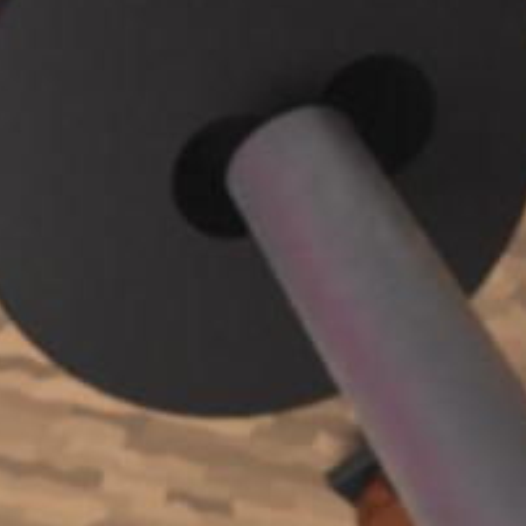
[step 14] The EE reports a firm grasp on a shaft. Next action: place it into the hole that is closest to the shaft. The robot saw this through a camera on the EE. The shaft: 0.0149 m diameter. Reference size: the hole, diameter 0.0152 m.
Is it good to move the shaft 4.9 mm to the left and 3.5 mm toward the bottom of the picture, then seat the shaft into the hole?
No. Swing the shaft's back end 11 degrees to the left and 27 degrees toward the top of the picture, pivoting on its tip. Then make that move, and push it straight in.
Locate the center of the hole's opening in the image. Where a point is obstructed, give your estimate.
(236, 178)
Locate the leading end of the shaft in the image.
(289, 157)
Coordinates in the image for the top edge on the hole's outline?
(238, 114)
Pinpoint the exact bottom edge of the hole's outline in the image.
(234, 239)
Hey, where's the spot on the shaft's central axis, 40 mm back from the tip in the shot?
(479, 469)
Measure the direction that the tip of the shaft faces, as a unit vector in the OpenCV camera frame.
[-0.37, -0.77, 0.53]
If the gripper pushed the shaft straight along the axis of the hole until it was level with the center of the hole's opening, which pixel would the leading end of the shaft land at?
(278, 146)
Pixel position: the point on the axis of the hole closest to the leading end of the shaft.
(245, 190)
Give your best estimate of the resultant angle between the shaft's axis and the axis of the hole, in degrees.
30 degrees
